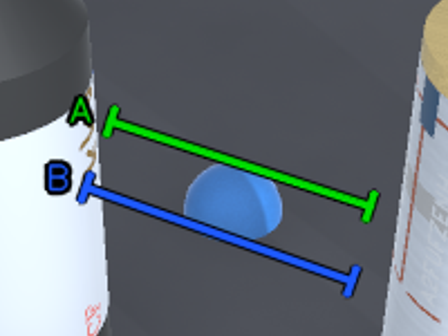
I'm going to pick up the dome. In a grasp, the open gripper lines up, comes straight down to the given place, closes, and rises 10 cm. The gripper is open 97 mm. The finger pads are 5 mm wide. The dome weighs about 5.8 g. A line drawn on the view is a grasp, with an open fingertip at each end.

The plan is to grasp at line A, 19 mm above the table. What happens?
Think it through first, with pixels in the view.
Open fingertips: (110, 121) and (370, 206)
Way in: clear.
Between the pads: nothing. They close 2 mm short of it.
Answer: The fingers miss it, and close on air.
